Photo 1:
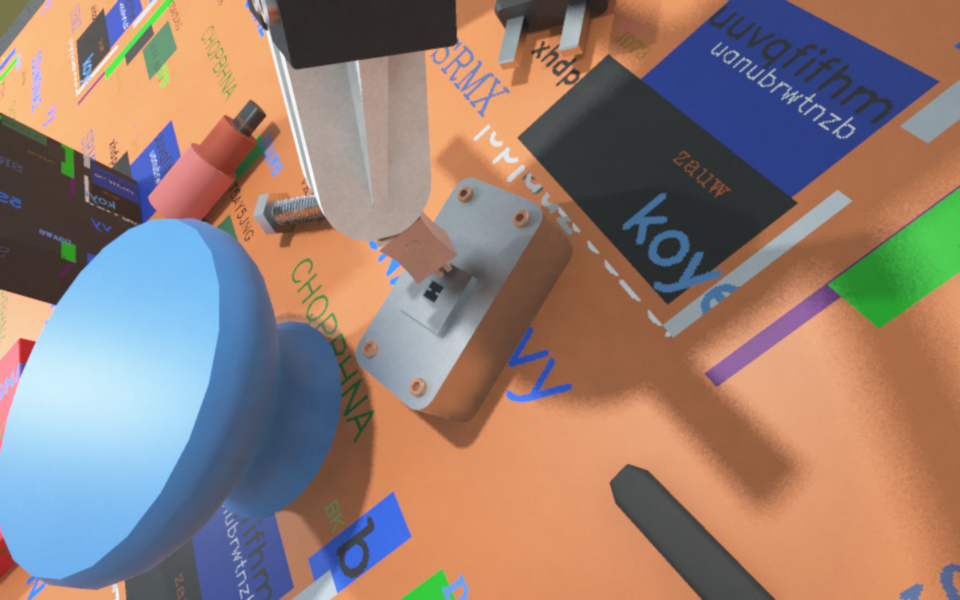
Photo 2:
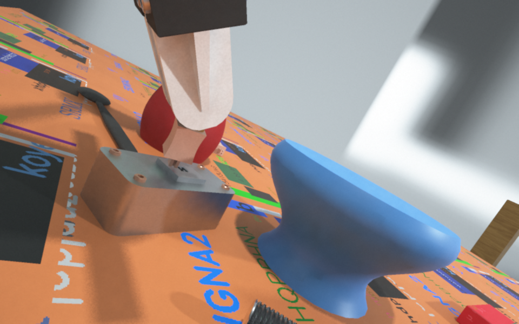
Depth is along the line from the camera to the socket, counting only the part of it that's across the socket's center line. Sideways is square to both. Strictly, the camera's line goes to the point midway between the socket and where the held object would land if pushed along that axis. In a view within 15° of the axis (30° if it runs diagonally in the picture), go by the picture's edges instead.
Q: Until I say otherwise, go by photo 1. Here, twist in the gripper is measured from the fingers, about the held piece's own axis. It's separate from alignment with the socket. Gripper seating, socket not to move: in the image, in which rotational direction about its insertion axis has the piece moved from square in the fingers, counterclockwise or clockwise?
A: Clockwise
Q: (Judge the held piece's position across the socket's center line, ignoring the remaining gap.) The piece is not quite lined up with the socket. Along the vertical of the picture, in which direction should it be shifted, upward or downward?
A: Downward
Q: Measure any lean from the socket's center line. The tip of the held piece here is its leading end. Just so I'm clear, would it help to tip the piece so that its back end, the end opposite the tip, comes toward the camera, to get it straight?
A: Yes
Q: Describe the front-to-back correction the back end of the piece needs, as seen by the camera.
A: Leaning toward the camera
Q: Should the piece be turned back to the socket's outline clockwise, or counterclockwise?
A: counterclockwise
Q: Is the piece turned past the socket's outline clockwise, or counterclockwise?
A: clockwise
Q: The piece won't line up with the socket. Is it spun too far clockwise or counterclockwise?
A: It's spun 25° too far clockwise.
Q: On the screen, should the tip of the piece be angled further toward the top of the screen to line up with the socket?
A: Yes
